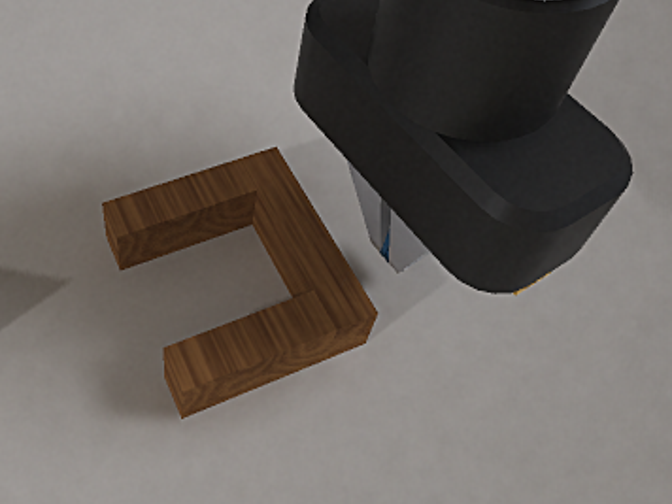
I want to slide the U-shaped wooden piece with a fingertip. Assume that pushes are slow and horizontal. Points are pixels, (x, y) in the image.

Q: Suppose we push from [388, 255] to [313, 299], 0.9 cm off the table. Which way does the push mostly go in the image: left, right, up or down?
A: left

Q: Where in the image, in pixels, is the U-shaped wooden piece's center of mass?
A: [249, 266]

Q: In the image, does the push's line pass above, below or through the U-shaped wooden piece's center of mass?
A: Below it

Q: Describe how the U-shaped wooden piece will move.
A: It slides, and turns clockwise by about 10° (seen from above).
